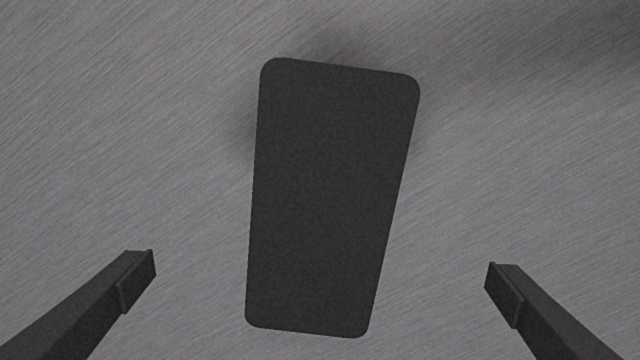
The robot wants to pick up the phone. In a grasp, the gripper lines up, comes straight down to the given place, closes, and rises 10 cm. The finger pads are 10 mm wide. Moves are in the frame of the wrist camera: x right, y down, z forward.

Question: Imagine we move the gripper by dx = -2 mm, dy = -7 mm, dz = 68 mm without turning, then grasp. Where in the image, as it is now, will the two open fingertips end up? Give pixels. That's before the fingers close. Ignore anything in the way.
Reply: (213, 217) and (418, 224)

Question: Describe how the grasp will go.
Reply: It's held firmly, and lifts cleanly.

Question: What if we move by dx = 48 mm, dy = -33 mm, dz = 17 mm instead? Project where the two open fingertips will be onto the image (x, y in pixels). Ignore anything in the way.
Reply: (306, 162) and (593, 172)

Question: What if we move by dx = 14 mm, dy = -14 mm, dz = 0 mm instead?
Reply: (197, 219) and (528, 231)
